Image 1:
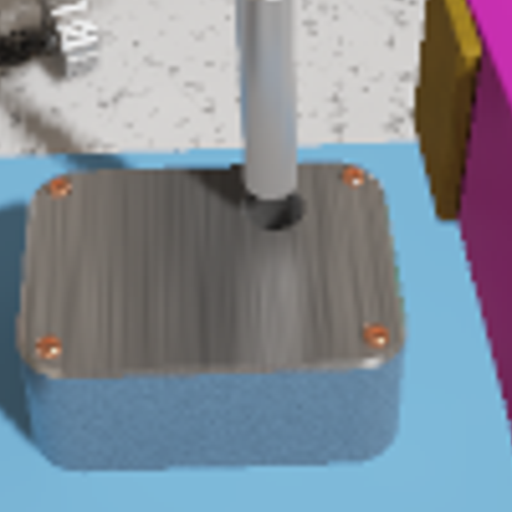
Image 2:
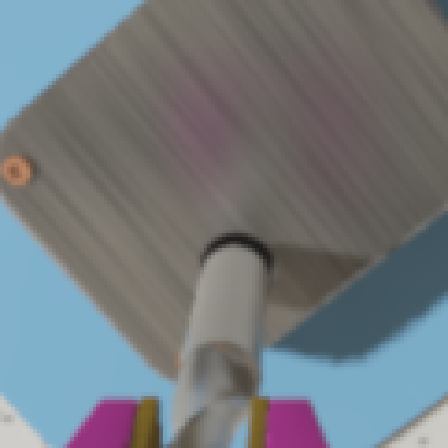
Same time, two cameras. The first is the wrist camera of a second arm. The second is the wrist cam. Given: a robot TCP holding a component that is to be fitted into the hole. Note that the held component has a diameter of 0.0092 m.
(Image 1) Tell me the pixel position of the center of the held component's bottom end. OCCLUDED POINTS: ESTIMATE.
[271, 183]

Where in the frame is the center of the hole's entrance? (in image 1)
[273, 207]

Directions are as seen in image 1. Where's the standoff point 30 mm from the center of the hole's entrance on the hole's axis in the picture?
[274, 77]

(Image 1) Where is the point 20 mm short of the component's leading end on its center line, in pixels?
[267, 97]

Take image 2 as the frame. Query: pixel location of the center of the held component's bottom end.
[234, 278]

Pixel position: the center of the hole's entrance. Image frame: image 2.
[237, 270]

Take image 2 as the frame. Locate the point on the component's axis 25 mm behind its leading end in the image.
[227, 330]

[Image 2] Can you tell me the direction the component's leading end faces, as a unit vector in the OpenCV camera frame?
[-0.03, -0.42, 0.91]

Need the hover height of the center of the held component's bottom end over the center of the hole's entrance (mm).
6.4

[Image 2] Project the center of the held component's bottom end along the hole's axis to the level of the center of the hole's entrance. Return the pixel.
[237, 265]

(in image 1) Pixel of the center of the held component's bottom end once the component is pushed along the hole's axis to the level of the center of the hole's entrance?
[271, 209]

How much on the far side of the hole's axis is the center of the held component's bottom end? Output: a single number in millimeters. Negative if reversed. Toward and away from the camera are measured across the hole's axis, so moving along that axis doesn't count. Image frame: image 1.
-0.6

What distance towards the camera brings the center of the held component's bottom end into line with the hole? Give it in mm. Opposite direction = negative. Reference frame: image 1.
-0.6

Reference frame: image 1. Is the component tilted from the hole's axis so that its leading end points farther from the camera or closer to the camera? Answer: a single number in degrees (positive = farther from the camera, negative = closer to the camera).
0.5

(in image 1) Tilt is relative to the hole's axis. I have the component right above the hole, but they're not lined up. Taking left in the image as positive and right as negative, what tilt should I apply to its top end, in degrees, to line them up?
-1.8°

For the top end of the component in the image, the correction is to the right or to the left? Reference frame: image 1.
right

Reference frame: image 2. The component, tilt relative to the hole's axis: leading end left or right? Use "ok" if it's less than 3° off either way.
ok
